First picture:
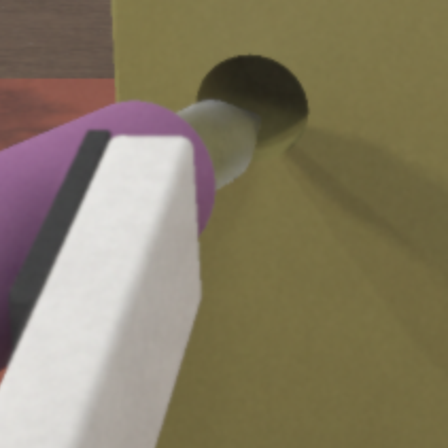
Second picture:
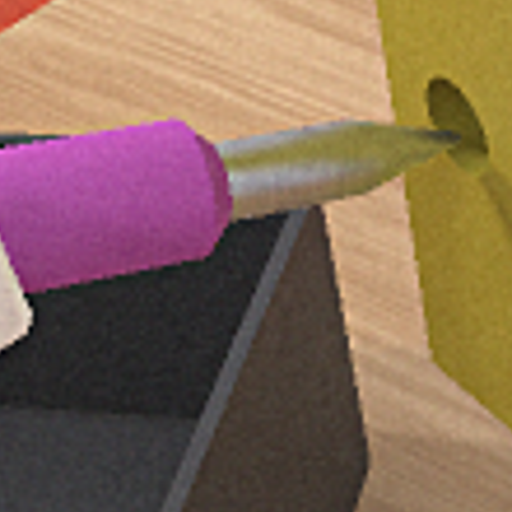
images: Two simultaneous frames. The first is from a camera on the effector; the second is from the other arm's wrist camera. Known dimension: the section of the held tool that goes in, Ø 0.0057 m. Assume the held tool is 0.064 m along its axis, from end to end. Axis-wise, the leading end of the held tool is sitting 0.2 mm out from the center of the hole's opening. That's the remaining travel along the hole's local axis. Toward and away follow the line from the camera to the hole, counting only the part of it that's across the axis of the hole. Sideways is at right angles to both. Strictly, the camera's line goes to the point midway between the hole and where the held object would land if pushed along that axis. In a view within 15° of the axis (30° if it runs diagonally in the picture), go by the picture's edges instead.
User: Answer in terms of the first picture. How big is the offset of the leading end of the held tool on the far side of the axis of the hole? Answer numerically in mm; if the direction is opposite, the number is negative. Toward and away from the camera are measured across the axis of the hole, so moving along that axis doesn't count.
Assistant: 0.5

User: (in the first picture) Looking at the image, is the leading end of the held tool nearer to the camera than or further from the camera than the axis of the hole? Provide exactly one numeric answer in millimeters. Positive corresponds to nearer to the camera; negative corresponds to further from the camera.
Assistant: -0.5

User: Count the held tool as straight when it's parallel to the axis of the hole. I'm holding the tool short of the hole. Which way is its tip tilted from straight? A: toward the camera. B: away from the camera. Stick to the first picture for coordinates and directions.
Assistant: B

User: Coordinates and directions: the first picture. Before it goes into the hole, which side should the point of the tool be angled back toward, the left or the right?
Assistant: It should be angled back toward the left.

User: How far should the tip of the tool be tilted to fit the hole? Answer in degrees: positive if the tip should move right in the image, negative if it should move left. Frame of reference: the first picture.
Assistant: -12°

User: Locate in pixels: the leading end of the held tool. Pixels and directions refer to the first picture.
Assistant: (255, 119)

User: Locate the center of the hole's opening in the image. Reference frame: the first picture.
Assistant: (252, 108)

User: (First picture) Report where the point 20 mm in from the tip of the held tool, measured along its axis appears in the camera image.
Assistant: (147, 177)

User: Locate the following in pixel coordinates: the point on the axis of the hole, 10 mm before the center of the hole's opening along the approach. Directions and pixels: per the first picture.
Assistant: (221, 163)

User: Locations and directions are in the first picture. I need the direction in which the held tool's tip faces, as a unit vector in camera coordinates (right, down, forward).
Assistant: [0.20, -0.06, 0.98]

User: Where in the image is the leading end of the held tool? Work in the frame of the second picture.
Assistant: (457, 137)

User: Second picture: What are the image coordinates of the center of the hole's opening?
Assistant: (457, 126)

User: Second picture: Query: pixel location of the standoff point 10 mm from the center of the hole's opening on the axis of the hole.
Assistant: (346, 179)

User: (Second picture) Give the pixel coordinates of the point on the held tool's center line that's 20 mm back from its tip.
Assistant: (209, 184)

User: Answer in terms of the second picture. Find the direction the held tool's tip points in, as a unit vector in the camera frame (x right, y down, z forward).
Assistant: [0.84, -0.25, 0.49]

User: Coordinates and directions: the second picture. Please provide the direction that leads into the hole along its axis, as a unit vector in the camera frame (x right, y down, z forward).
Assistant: [0.77, -0.47, 0.44]

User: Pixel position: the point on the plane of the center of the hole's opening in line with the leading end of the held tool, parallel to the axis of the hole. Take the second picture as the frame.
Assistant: (460, 136)

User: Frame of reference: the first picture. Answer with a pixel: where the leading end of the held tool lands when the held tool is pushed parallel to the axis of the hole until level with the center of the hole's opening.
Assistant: (256, 118)
